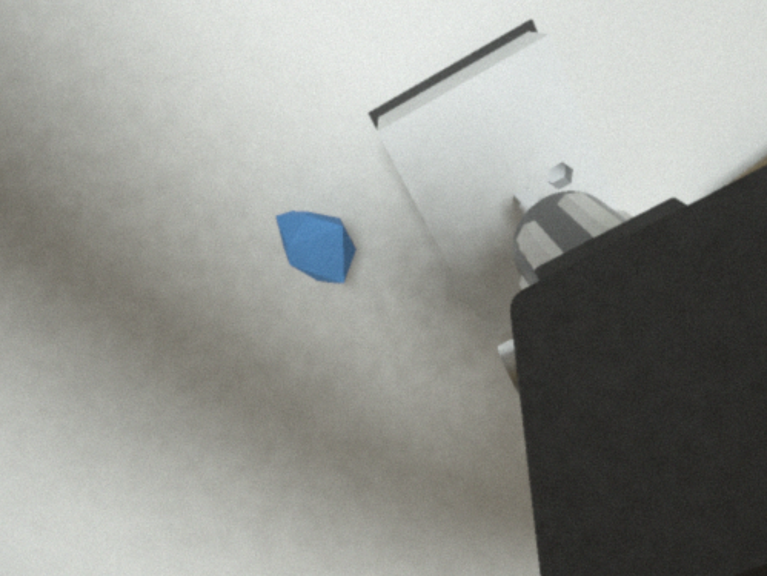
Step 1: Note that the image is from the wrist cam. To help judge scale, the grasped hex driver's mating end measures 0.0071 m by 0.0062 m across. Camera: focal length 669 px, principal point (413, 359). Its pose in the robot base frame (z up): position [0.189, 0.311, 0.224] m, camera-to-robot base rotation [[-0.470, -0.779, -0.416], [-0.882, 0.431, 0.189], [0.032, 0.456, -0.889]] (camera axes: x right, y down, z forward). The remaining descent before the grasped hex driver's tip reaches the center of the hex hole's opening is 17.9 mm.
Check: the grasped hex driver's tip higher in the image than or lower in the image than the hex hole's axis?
Lower
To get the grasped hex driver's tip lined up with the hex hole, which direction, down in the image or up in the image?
Up
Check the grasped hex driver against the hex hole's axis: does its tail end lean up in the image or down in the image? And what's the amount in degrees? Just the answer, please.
1 degree up
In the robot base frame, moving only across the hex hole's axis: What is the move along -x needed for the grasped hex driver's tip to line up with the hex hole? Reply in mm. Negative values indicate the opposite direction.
4.1
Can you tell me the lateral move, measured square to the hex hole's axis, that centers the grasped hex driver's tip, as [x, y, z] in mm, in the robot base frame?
[-4.1, -12.8, 0.0]
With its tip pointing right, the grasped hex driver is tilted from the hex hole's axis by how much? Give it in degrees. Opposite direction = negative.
-2
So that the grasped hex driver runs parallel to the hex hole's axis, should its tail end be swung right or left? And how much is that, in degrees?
2 degrees left
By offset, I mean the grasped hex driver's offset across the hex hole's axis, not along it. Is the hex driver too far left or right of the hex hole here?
left
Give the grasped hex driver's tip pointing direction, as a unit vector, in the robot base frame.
[0.00, 0.04, -1.00]
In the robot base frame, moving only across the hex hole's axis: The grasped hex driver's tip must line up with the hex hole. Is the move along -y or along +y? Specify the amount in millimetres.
12.8 mm -y
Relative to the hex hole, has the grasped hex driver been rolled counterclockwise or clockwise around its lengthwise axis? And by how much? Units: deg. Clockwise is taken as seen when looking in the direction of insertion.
2 degrees counterclockwise
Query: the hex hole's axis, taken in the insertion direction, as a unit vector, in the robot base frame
[0.00, 0.00, -1.00]
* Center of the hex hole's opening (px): (560, 175)
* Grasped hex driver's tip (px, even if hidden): (524, 200)
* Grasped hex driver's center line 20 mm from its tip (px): (542, 220)
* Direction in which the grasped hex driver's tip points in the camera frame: [-0.07, -0.44, 0.89]
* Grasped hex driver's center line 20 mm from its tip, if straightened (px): (539, 221)
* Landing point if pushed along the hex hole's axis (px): (512, 184)
